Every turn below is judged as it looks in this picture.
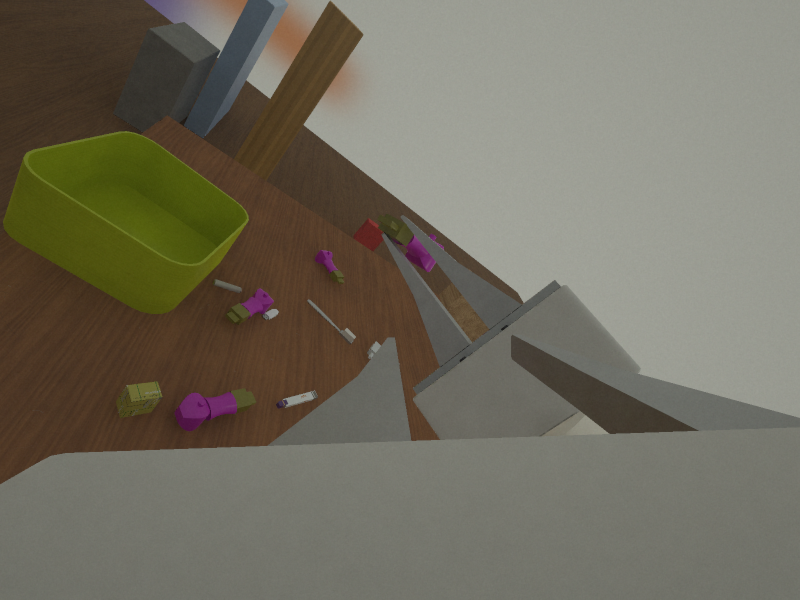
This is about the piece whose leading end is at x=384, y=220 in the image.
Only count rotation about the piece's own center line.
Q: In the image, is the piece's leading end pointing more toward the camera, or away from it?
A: Toward

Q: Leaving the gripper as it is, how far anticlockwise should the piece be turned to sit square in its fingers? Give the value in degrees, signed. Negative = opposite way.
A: -20

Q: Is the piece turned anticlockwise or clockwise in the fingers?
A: Anticlockwise
